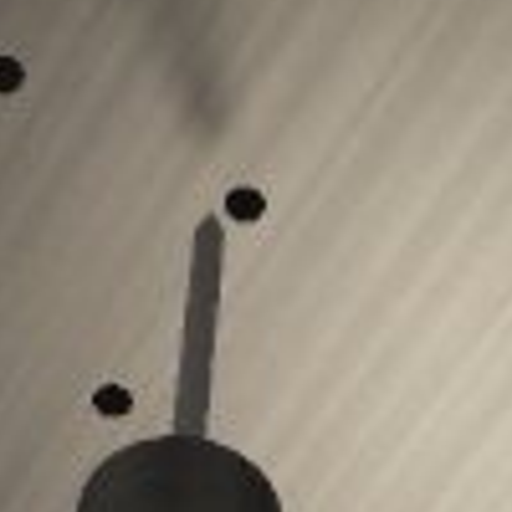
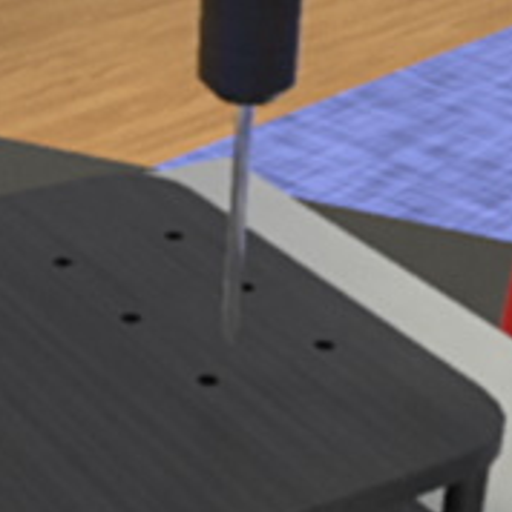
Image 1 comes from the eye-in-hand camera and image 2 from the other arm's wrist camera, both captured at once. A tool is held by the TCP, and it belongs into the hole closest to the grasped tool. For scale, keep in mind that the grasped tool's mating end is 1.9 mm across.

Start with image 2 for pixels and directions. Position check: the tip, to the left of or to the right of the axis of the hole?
Right
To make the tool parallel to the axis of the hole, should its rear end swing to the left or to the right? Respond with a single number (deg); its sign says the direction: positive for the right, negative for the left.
0.0
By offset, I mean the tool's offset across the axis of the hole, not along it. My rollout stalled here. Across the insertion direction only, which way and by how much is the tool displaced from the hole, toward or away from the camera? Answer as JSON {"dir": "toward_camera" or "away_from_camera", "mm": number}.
{"dir": "away_from_camera", "mm": 1}
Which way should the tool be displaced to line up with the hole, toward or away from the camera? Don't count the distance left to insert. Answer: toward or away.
toward
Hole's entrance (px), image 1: (245, 204)
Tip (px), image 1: (211, 213)
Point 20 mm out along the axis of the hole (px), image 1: (231, 373)
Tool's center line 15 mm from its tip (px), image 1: (198, 340)
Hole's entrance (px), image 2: (207, 380)
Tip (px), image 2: (229, 346)
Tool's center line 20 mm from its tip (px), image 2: (239, 188)
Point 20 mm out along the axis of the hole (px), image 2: (216, 225)
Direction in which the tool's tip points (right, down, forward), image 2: [-0.08, 0.88, 0.48]
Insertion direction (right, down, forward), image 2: [-0.08, 0.88, 0.48]
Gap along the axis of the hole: 4 mm
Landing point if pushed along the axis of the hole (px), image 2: (227, 376)
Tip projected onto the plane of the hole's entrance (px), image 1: (214, 181)
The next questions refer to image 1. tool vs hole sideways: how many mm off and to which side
2 mm, left
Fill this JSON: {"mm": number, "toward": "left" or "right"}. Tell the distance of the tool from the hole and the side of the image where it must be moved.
{"mm": 2, "toward": "right"}
